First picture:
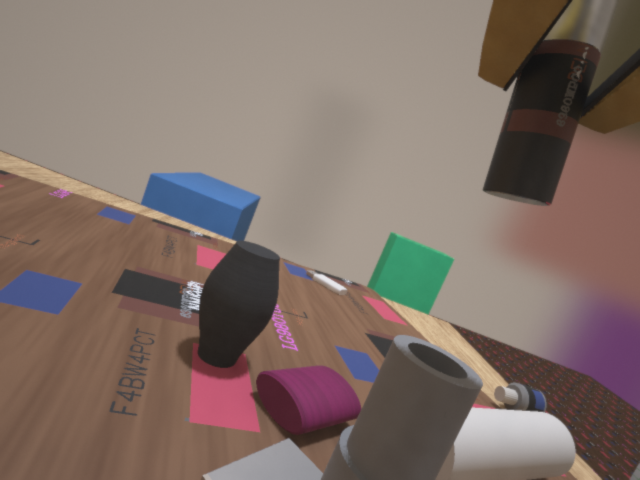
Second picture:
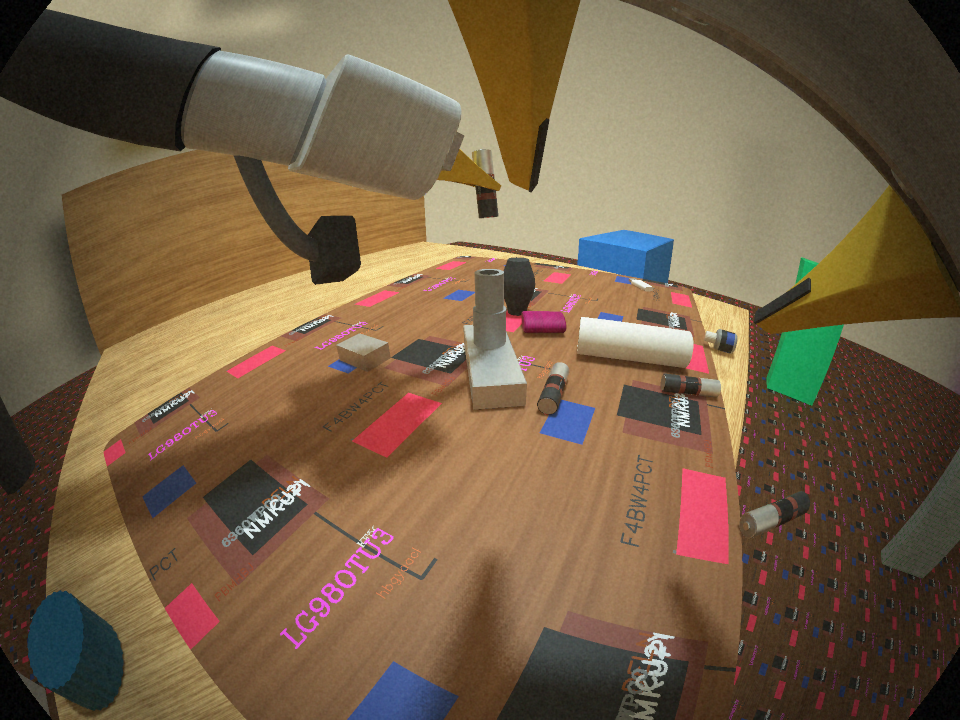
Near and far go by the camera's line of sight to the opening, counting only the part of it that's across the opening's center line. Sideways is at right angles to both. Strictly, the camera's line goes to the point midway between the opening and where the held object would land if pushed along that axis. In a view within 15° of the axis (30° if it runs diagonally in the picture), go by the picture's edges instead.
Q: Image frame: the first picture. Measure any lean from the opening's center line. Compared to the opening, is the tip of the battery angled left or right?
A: Right.
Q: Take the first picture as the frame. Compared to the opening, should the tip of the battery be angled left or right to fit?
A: Left.
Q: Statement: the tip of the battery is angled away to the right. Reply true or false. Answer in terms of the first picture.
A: true
